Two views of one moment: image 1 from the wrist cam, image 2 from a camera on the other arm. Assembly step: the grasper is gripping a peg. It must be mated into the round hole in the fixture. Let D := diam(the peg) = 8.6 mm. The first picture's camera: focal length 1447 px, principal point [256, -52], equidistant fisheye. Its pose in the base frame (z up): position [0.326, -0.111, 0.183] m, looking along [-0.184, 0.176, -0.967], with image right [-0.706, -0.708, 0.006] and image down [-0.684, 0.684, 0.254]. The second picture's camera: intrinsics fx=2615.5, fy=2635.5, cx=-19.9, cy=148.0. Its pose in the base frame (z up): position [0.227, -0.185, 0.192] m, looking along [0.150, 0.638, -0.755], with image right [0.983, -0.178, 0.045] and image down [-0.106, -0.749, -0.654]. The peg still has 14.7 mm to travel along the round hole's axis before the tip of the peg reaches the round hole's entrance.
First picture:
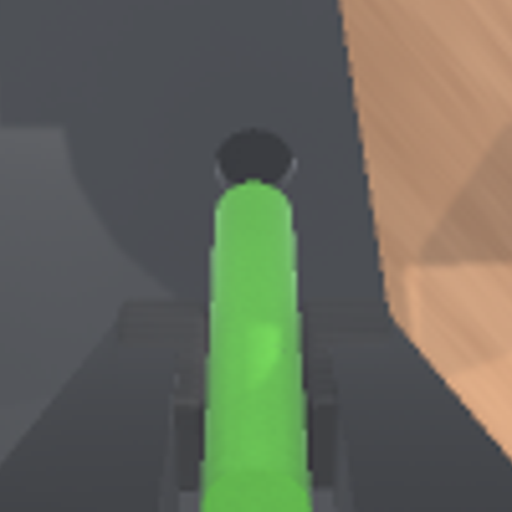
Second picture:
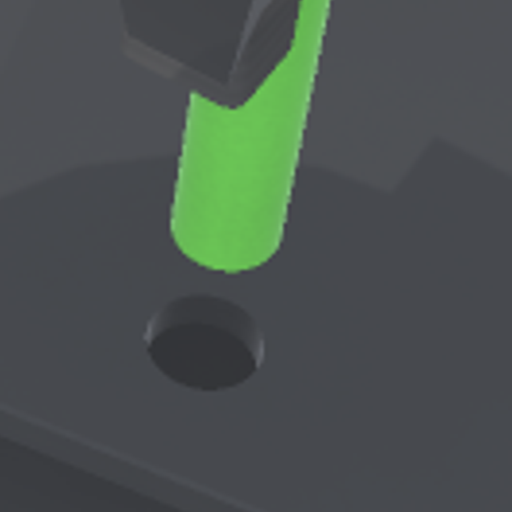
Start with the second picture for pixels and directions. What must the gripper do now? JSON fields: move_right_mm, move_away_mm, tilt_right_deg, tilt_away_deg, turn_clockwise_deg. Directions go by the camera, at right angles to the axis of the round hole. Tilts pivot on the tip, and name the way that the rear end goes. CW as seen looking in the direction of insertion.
{"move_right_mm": 0.0, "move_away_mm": -0.1, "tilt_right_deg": 0, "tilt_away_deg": 0, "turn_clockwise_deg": 0}
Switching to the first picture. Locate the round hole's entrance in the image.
[254, 165]
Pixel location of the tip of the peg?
[253, 217]
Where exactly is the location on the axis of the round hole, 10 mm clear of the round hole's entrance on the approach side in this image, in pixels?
[254, 199]
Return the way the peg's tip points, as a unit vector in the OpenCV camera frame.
[0.00, -0.25, 0.97]
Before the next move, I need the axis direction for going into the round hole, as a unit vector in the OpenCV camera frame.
[-0.01, -0.25, 0.97]
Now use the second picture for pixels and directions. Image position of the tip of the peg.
[226, 227]
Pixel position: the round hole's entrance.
[204, 341]
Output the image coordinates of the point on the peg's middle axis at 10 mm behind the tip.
[241, 142]
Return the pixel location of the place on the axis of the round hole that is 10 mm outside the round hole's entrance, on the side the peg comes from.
[218, 265]
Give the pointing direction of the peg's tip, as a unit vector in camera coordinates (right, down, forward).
[-0.05, 0.65, 0.75]
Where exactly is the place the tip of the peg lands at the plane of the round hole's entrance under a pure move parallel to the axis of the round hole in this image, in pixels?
[205, 340]
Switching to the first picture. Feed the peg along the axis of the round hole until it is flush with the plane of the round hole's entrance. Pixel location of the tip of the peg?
[253, 165]
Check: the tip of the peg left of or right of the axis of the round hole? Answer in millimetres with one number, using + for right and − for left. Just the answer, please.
-0.1
